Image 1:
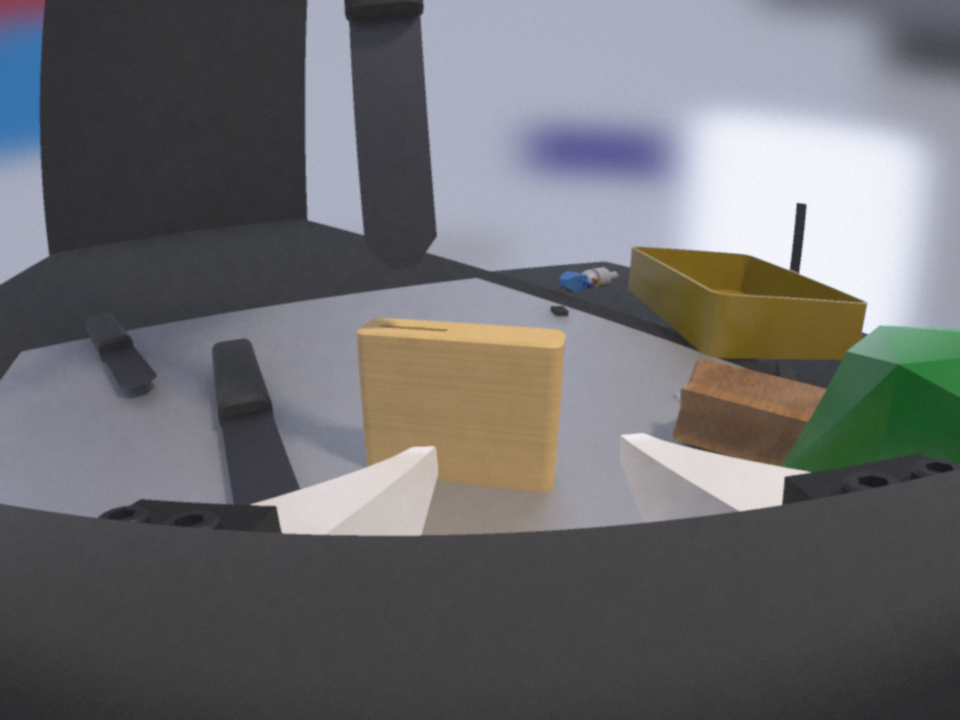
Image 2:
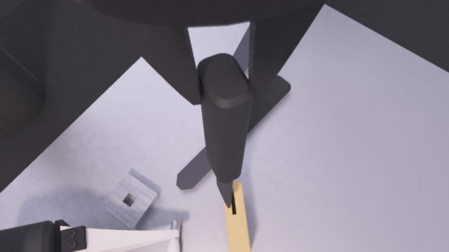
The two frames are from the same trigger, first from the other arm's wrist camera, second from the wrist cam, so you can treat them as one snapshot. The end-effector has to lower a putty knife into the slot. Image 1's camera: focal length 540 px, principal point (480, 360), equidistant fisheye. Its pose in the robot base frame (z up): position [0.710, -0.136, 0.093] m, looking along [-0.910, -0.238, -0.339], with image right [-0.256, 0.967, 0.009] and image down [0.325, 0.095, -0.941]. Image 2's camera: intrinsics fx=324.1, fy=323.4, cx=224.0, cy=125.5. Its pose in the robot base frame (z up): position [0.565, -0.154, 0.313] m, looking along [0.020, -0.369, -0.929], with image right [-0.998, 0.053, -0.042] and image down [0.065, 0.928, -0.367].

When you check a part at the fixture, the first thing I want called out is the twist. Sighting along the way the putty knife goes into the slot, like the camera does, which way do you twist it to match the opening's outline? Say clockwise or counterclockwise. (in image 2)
clockwise

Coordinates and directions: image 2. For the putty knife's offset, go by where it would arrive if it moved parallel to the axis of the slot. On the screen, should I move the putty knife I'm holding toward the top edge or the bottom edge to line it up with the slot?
top

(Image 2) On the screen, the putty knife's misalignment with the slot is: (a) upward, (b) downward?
(b) downward

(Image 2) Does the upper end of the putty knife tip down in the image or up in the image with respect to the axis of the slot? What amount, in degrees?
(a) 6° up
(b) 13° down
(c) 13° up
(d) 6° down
a

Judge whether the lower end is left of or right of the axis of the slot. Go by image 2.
Left

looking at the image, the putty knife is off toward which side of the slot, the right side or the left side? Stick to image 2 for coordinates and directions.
the left side

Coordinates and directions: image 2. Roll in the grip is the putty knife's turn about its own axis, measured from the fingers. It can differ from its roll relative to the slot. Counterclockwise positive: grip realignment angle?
-19°

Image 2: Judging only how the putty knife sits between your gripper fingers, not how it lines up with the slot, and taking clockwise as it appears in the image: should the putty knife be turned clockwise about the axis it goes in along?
Yes

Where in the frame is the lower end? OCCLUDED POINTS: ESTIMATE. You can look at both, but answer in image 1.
(403, 268)

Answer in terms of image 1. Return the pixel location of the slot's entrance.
(412, 327)

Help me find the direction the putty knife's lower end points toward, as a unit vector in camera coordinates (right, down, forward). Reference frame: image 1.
[0.07, 0.96, 0.27]

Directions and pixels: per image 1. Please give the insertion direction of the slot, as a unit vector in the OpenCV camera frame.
[-0.01, 0.94, 0.34]

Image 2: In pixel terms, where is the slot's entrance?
(233, 201)

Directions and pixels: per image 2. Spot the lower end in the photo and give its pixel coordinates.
(223, 198)

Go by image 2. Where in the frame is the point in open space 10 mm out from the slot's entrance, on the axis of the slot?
(232, 199)

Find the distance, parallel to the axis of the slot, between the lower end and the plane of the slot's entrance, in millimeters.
19 mm

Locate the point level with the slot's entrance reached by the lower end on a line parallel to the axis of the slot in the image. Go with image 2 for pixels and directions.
(224, 202)

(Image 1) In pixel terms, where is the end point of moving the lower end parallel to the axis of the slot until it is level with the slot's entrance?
(405, 334)
